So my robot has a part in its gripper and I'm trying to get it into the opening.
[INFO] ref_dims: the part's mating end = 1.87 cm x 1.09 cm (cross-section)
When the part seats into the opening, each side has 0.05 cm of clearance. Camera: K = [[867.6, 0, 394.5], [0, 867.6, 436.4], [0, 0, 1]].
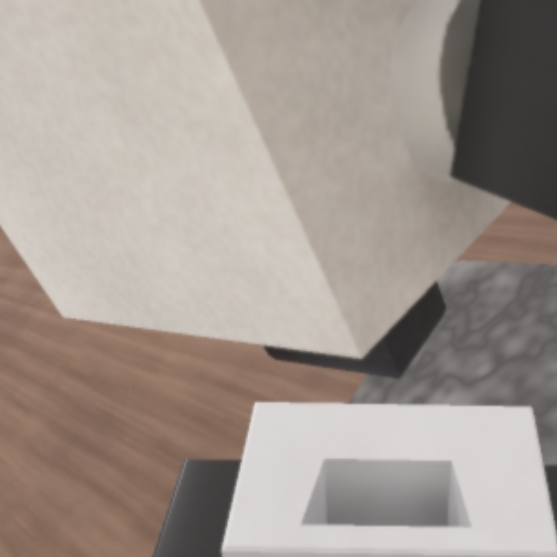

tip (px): (363, 338)
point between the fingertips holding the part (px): (250, 59)
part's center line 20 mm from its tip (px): (285, 162)
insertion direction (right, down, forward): [-0.01, 0.78, 0.63]
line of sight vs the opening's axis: 47.6°
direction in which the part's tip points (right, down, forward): [0.34, 0.74, 0.58]
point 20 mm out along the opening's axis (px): (388, 352)
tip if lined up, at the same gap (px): (389, 339)
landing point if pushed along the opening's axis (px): (364, 491)

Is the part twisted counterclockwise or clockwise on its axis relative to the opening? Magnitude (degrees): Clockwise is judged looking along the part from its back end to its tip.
36.1° clockwise

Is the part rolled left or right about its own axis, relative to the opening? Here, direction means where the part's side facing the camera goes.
left

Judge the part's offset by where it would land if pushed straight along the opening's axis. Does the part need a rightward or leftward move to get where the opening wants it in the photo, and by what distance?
Rightward, 2.7 mm

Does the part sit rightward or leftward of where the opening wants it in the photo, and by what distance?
Leftward, 2.7 mm

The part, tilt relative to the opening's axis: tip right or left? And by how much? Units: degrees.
20.5° right

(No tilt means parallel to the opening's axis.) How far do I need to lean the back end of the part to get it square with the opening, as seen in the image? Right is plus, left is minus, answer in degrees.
20.5°
